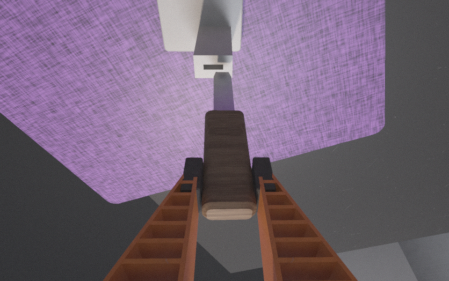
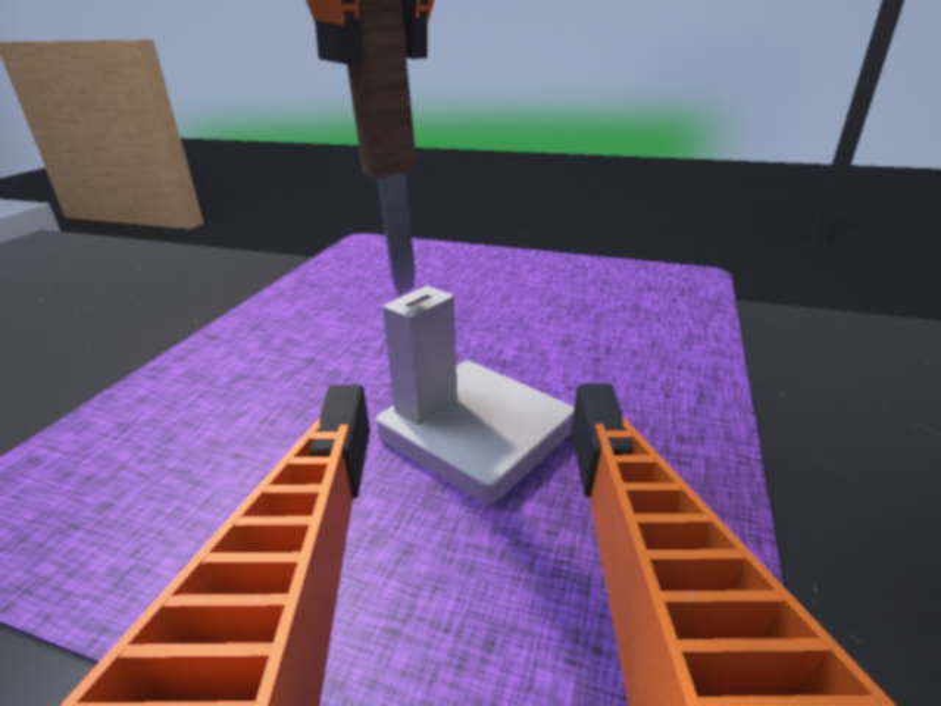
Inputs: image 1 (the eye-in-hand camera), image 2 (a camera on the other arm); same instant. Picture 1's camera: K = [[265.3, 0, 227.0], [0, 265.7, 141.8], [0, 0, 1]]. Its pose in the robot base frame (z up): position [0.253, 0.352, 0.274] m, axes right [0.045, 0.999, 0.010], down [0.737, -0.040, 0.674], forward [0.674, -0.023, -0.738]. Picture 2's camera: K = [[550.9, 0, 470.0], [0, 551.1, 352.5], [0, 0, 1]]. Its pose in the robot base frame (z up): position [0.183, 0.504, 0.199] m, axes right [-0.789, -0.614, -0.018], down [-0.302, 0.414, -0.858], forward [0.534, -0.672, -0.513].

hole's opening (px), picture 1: (213, 67)
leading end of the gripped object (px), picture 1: (222, 72)
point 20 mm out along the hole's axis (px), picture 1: (212, 80)
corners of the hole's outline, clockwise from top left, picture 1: (203, 64), (223, 64), (223, 69), (203, 69)
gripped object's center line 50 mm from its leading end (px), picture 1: (224, 114)
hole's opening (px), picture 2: (418, 300)
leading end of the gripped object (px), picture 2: (405, 292)
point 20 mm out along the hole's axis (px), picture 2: (415, 259)
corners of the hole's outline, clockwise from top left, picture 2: (403, 304), (426, 294), (433, 296), (410, 307)
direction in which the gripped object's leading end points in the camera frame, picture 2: [0.05, 0.85, 0.52]
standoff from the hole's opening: 6.3 mm
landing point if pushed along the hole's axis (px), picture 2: (406, 305)
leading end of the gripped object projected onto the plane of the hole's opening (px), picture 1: (222, 68)

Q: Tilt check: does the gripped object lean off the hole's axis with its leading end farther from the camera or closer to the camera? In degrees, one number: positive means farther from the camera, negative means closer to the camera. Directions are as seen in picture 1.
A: -1

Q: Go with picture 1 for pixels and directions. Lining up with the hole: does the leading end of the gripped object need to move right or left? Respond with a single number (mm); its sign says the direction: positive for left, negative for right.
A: 6.6

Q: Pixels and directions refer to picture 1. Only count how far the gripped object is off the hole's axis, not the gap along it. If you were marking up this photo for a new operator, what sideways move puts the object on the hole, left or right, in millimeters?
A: Left, 6.6 mm

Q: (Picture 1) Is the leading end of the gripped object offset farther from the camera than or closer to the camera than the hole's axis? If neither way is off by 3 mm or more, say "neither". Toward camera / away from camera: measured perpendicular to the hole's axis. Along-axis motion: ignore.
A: neither

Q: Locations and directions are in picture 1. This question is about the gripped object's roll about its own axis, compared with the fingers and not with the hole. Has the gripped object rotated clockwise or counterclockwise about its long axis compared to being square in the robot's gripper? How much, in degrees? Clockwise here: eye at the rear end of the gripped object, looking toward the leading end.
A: clockwise, 1°

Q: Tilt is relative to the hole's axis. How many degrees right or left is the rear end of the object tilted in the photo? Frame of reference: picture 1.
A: 2° right.

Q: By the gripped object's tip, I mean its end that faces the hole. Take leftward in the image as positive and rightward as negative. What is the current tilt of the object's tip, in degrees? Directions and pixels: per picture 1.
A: 2°
